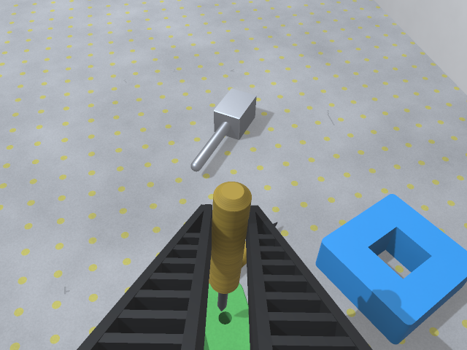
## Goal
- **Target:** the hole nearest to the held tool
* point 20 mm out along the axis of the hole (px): [225, 289]
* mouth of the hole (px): [225, 317]
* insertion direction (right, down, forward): [-0.02, 0.69, 0.73]
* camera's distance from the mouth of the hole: 16.3 cm
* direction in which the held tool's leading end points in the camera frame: [-0.06, 0.67, 0.74]
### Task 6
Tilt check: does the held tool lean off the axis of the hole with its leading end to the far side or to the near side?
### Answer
far side
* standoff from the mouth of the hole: 6.1 mm
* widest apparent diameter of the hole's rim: 14 px
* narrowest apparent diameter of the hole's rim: 13 px
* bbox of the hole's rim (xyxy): [218, 311, 231, 324]
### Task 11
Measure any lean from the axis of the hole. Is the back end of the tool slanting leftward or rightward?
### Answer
It slants rightward.
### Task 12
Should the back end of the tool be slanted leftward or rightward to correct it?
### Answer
It should be slanted leftward.
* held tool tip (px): [221, 310]
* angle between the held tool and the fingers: 64°
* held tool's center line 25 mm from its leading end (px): [224, 274]
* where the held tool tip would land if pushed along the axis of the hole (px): [221, 318]
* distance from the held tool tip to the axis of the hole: 1.3 mm
